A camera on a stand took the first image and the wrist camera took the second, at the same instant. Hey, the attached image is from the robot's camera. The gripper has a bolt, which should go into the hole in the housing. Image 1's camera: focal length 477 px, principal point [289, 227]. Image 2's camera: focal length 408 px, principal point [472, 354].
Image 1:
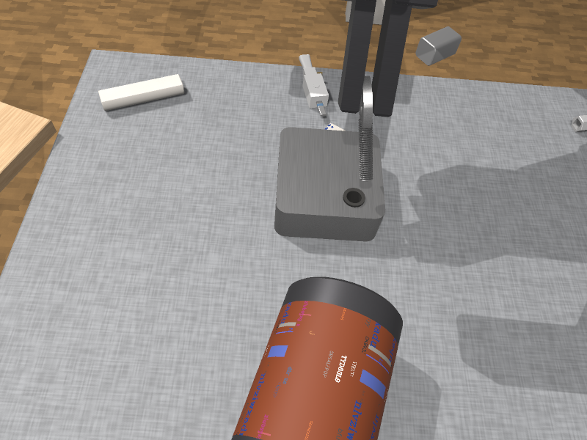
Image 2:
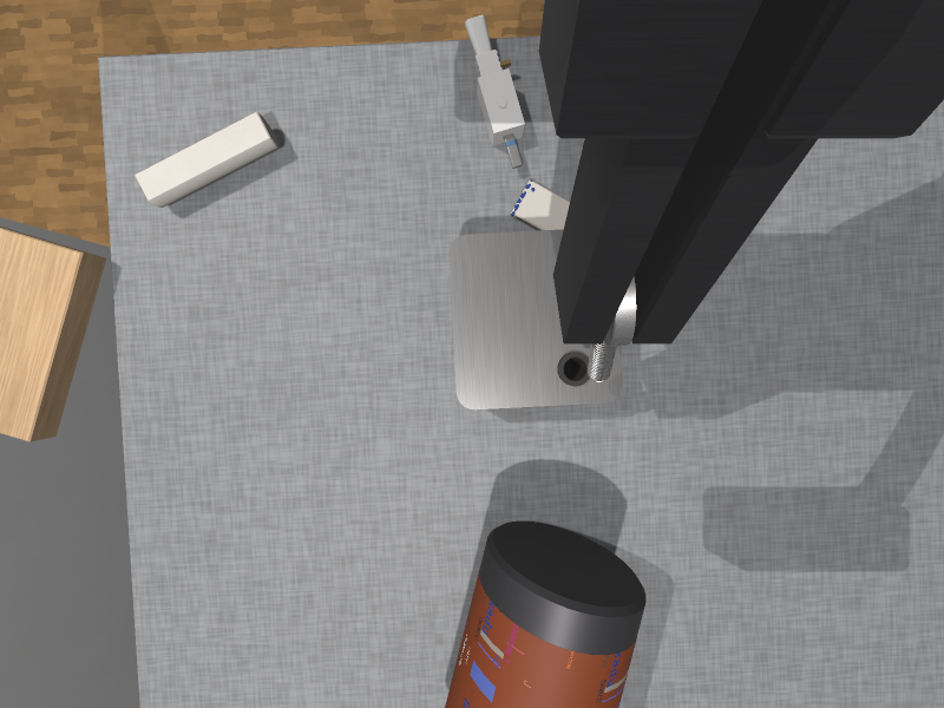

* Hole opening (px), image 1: [354, 196]
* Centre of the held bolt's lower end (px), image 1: [366, 179]
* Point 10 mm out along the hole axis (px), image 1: [357, 186]
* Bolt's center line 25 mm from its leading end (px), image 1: [365, 136]
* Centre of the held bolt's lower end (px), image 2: [598, 372]
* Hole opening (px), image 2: [575, 369]
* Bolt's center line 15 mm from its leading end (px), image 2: [602, 350]
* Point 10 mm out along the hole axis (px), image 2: [582, 370]
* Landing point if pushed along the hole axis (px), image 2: [584, 369]
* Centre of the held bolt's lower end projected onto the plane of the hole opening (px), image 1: [360, 197]
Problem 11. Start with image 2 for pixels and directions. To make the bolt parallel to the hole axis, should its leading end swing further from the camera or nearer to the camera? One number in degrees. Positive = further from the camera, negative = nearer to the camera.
-19
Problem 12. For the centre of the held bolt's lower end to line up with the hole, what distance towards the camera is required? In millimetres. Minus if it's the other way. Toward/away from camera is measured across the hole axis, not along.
4
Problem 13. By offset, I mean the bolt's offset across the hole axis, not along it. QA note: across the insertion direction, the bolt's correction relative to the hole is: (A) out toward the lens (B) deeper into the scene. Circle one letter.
A
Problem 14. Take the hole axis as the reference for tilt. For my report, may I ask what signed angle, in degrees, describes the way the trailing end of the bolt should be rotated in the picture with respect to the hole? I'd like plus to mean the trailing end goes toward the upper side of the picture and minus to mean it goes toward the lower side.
-28°
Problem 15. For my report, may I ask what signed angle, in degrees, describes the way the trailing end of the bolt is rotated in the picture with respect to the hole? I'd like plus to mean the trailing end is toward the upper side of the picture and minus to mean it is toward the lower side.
+28°
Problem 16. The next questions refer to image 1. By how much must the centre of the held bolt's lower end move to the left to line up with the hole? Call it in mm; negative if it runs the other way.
4
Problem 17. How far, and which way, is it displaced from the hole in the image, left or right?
4 mm right
